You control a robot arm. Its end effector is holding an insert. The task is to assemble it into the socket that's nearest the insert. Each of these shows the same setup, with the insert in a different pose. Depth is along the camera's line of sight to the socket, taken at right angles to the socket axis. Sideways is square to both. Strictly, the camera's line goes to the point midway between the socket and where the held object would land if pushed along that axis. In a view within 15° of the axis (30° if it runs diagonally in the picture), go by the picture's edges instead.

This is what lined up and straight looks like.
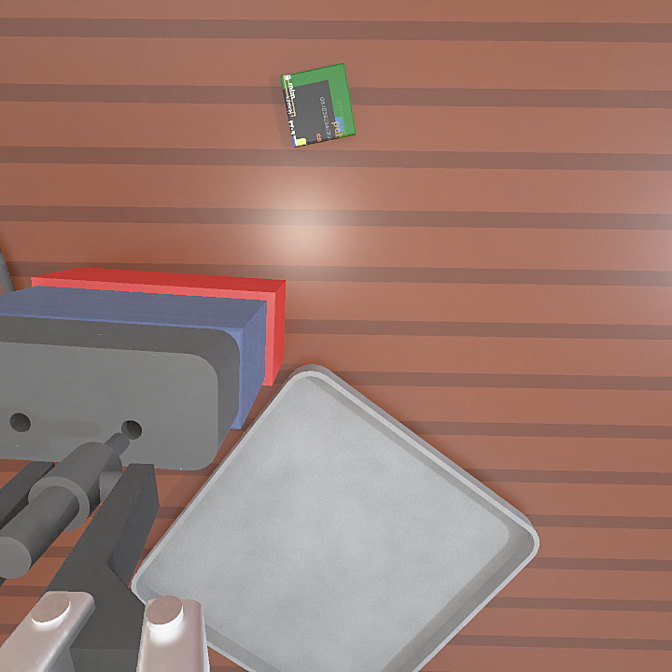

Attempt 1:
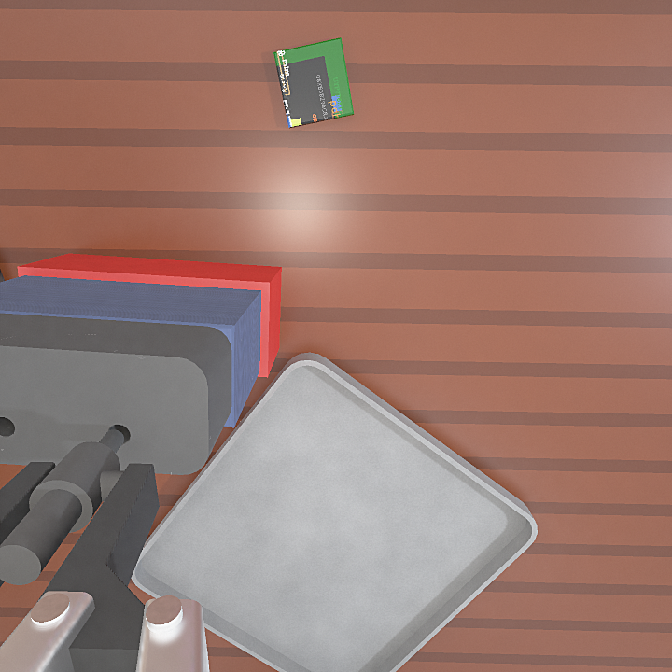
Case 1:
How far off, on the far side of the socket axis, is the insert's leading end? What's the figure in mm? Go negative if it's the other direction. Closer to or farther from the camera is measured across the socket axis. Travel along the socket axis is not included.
0
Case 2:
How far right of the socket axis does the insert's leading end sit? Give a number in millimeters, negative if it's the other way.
0
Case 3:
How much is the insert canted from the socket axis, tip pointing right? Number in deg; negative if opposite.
-2.5
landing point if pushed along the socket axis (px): (118, 433)
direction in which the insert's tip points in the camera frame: [-0.04, -0.29, 0.96]
